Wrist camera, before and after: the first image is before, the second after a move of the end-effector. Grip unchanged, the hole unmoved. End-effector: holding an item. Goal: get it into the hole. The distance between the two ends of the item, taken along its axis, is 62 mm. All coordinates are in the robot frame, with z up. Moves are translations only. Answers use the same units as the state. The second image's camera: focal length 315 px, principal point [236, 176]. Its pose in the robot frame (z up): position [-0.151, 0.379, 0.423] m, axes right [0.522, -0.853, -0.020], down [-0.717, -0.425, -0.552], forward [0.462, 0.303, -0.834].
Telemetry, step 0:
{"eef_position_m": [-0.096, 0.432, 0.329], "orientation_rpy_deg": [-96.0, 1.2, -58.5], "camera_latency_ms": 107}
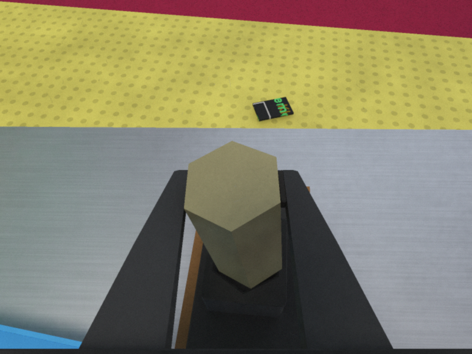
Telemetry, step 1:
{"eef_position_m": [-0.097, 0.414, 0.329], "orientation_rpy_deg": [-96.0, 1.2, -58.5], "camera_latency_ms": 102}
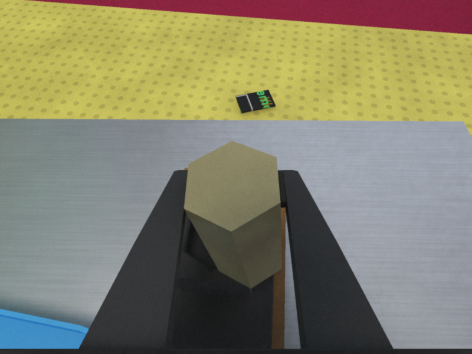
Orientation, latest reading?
[-96.0, 1.2, -58.5]

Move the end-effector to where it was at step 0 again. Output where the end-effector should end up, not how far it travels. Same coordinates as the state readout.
[-0.096, 0.432, 0.329]
